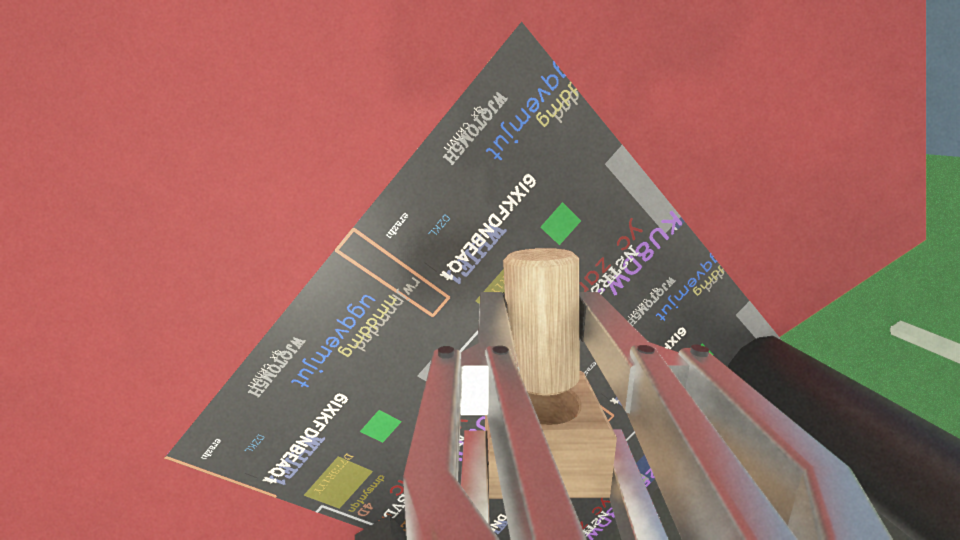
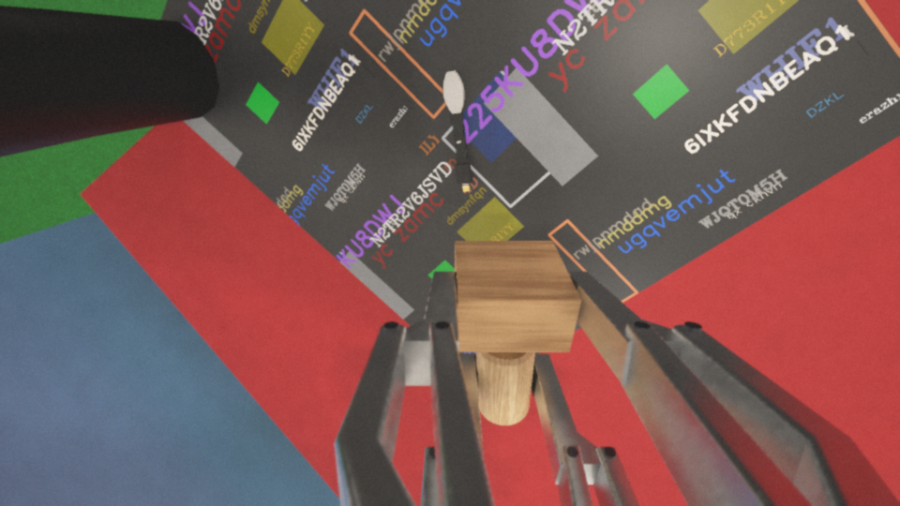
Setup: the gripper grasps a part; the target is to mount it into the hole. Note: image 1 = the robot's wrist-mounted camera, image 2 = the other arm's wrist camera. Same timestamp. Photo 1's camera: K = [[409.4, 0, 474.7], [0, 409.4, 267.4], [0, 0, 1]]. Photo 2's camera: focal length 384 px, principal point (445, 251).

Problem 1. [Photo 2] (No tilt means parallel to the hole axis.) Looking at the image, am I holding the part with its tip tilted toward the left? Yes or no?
Yes
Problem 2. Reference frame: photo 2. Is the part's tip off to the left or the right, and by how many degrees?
The left, 3°
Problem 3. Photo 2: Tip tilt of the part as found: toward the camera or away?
As found, the tip is tilted 5° toward the camera.
